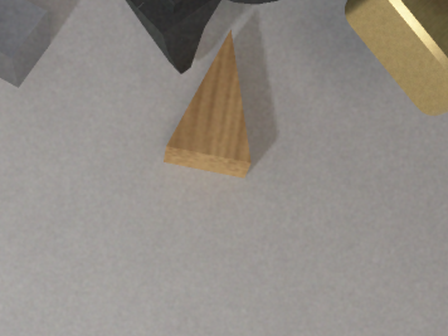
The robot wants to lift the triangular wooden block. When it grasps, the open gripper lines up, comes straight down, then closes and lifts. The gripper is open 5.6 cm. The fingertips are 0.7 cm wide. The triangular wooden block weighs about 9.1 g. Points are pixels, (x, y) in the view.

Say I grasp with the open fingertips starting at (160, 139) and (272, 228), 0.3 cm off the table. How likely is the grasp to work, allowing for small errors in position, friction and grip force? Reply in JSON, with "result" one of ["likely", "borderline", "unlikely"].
{"result": "borderline"}
